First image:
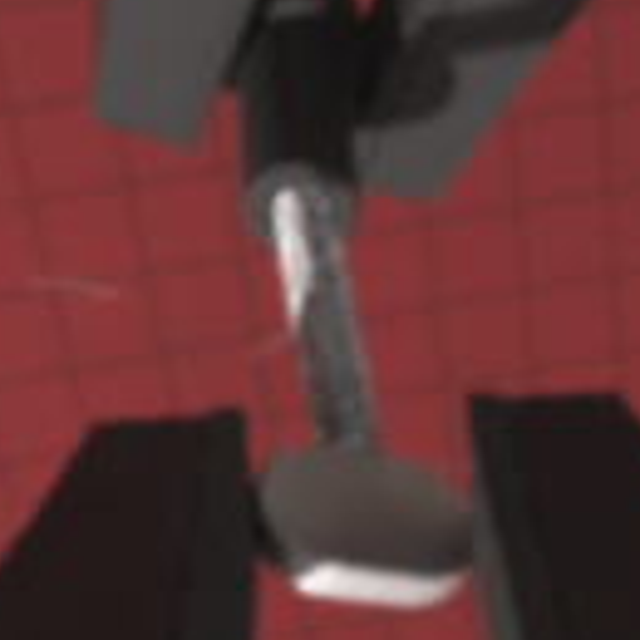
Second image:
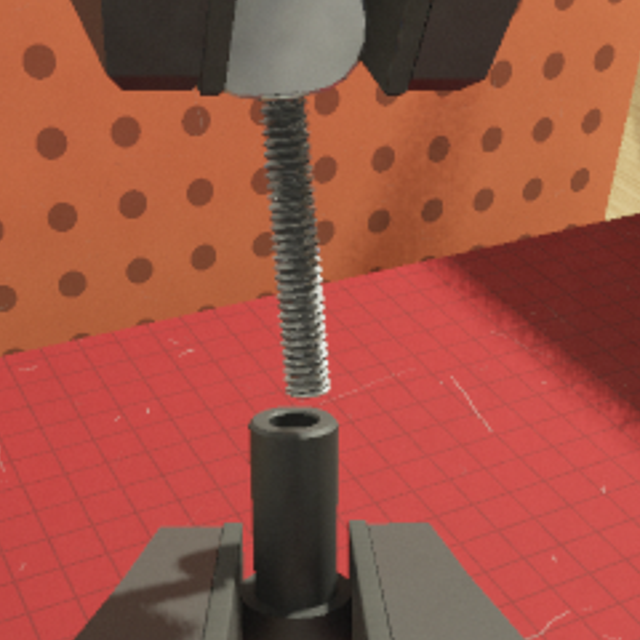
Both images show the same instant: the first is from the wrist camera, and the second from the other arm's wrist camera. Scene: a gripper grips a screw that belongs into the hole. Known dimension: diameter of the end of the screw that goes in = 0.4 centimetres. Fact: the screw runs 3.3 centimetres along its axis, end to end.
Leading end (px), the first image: (302, 206)
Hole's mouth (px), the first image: (302, 212)
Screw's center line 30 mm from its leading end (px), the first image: (366, 544)
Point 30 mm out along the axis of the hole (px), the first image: (326, 539)
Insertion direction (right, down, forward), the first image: [-0.08, -0.74, 0.67]
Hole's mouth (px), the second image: (293, 419)
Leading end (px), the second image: (307, 391)
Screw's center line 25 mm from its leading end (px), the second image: (281, 76)
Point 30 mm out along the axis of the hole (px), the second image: (287, 55)
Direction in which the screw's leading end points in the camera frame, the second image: [0.07, 0.88, 0.47]
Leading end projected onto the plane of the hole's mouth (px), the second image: (308, 431)
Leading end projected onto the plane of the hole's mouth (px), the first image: (299, 171)
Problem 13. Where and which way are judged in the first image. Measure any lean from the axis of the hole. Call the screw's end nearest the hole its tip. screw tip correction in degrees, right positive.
4
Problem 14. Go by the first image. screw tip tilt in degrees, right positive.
-4
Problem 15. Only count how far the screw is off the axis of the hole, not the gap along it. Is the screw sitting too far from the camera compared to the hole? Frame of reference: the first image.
No
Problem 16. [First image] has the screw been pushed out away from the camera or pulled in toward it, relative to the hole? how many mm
pulled in toward the camera, 3.6 mm
